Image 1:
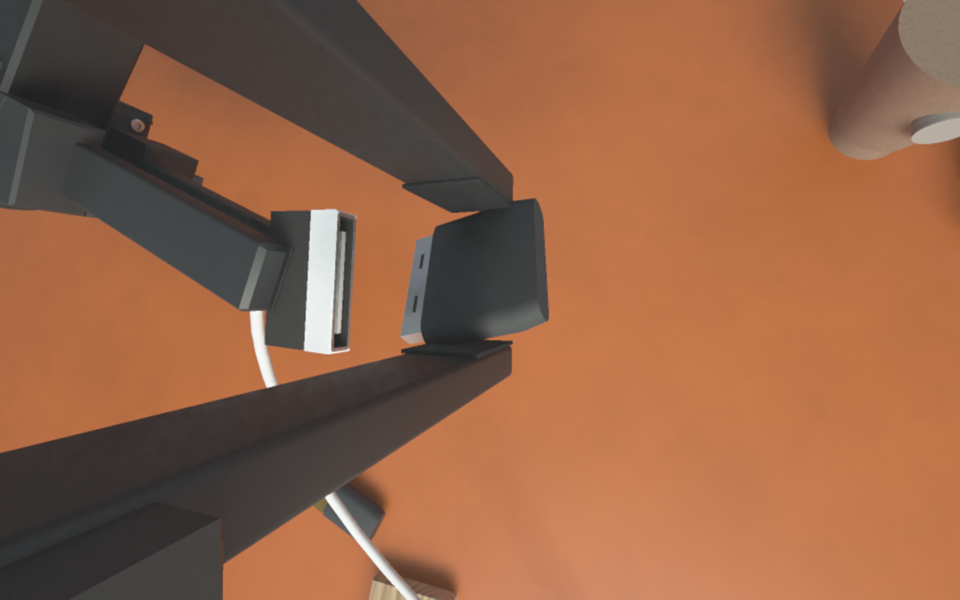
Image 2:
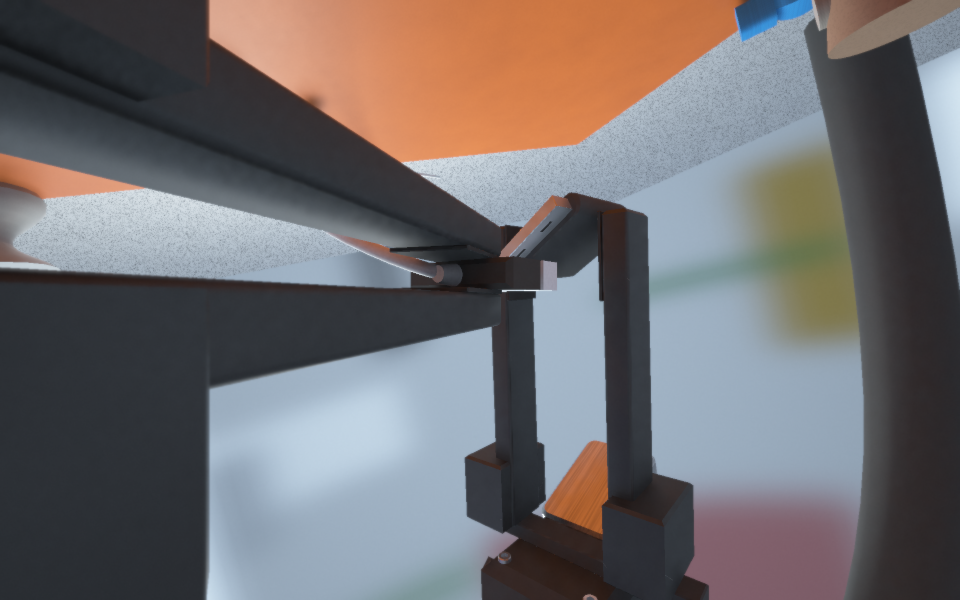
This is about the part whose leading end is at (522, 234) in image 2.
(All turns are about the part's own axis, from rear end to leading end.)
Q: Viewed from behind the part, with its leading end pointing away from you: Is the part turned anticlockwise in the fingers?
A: no
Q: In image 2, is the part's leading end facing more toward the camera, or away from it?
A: toward
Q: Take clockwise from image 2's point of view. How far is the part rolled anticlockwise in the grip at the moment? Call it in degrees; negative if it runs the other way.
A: +31.4
